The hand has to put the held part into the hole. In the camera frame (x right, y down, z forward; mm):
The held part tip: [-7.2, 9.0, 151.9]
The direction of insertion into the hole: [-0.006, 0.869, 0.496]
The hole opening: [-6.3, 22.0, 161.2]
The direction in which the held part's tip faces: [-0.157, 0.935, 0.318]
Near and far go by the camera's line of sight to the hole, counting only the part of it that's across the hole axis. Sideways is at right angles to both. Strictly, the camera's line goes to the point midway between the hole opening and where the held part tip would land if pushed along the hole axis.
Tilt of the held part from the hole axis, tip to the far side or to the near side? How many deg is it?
Near side, 10.5°
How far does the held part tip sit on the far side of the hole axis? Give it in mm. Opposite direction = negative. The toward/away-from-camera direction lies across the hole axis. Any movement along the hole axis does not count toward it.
-2
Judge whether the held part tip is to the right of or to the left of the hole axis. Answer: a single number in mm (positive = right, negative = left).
-1
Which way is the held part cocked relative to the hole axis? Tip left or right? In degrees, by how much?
Left, 9.2°
